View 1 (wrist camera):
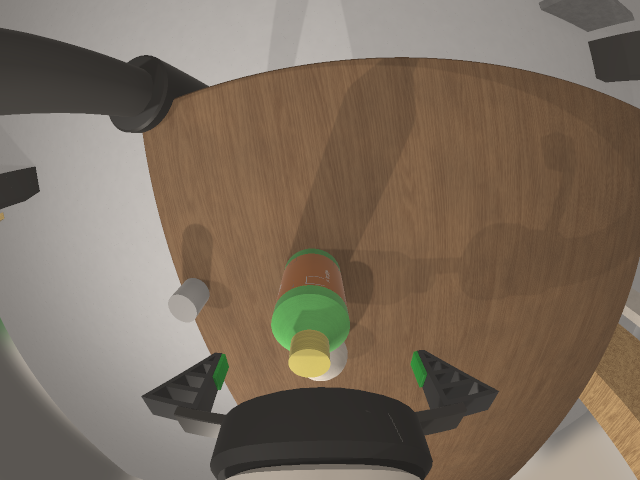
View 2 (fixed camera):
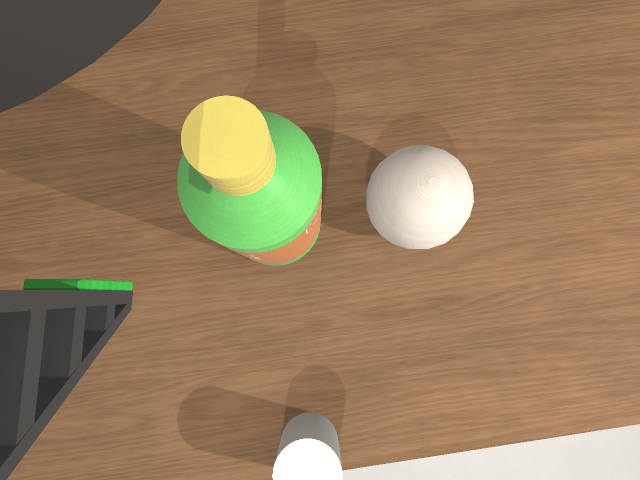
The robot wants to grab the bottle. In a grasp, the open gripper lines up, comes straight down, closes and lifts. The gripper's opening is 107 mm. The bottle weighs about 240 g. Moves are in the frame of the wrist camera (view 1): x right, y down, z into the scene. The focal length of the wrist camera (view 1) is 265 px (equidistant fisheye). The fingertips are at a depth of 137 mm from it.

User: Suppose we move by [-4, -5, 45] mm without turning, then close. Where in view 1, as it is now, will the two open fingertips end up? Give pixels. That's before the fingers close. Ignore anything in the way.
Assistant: [240, 328] and [387, 326]

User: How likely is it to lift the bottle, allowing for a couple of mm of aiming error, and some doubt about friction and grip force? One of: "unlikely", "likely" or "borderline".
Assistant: borderline
